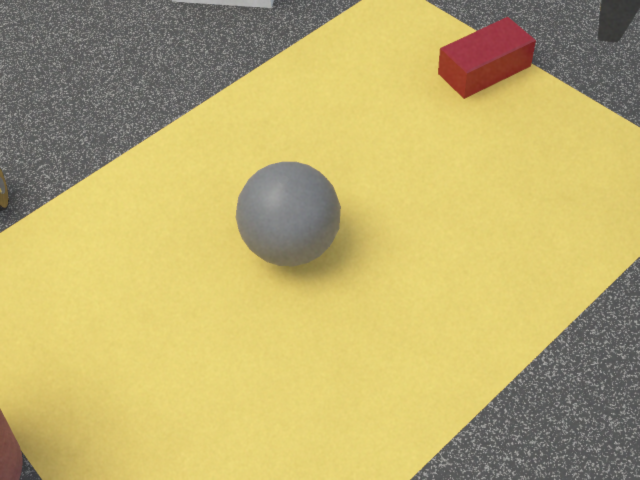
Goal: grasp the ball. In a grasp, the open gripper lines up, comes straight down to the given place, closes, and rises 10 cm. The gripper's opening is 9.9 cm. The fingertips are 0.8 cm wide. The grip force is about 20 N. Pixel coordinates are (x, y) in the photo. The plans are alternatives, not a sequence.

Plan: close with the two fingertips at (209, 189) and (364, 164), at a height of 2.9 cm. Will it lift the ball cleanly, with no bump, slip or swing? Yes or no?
No

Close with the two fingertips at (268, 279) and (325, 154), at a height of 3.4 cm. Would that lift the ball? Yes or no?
Yes
